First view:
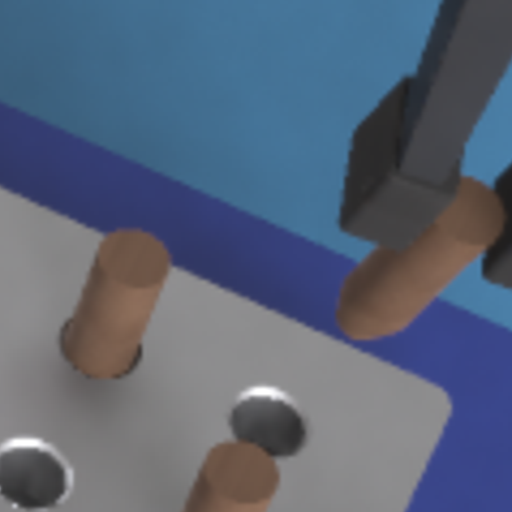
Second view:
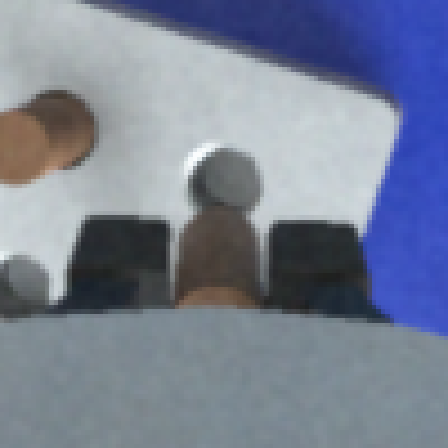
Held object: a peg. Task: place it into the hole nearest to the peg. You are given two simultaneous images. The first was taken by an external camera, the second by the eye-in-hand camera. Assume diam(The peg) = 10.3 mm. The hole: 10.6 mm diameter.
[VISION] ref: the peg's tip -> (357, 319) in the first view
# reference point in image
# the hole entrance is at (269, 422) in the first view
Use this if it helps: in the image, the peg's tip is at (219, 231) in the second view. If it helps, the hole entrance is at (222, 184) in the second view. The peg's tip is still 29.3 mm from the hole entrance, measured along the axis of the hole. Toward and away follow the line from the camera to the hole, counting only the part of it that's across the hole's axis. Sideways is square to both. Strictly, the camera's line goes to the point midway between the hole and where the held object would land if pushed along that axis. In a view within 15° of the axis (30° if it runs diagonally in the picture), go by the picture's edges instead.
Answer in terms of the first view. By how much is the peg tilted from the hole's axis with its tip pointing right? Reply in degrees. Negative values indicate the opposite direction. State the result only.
-11

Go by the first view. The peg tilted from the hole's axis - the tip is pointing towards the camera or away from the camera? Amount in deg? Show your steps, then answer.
Tip at (357, 319)
30 mm back along its center line: (454, 222)
If it were straight, that would be at (419, 189)
The difference has a component of 13.8 px towards the camera
At about 5.77 px/mm, that's 13.8 / 5.77 = 2.4 mm
Its tail end leans asin(2.4 / 30) = 5° that way, so its tip points away from the camera
Answer: 5° away
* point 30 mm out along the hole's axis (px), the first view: (325, 302)
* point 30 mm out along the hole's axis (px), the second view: (182, 220)
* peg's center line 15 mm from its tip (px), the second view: (218, 270)
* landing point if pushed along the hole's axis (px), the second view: (253, 194)
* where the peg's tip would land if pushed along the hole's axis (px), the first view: (301, 437)
